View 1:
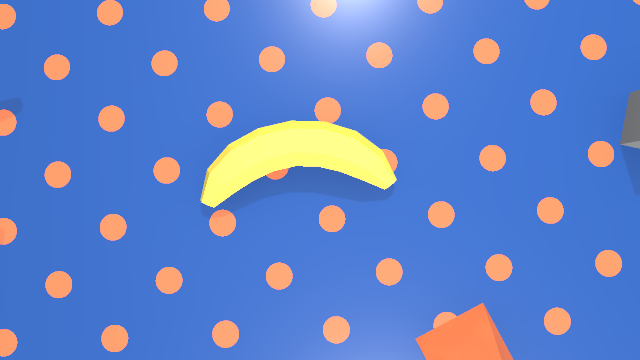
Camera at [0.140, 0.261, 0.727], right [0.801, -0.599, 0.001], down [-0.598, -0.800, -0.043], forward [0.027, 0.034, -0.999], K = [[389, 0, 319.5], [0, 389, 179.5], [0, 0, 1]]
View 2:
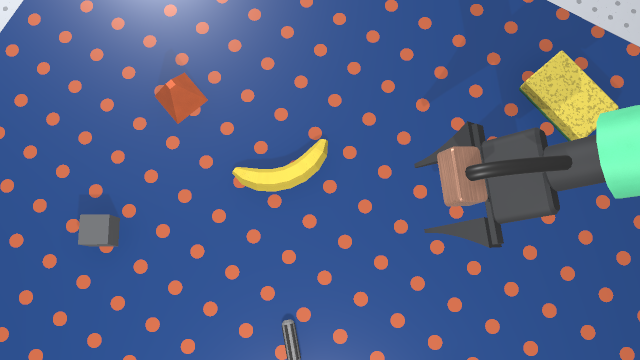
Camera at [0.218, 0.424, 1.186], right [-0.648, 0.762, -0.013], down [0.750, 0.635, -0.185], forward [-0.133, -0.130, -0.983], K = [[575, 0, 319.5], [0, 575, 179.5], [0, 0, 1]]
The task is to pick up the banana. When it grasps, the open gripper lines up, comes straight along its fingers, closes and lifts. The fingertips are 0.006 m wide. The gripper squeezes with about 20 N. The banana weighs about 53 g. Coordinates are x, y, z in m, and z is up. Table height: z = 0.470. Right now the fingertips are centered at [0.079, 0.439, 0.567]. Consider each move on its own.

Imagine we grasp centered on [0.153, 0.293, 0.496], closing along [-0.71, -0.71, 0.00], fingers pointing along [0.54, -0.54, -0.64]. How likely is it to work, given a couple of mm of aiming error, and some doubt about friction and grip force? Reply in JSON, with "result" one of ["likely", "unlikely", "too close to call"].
{"result": "unlikely"}

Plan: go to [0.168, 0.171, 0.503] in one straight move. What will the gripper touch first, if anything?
Nothing

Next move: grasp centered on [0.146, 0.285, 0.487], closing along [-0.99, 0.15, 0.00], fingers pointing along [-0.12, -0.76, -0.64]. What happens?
A finger hits the banana on the way in.
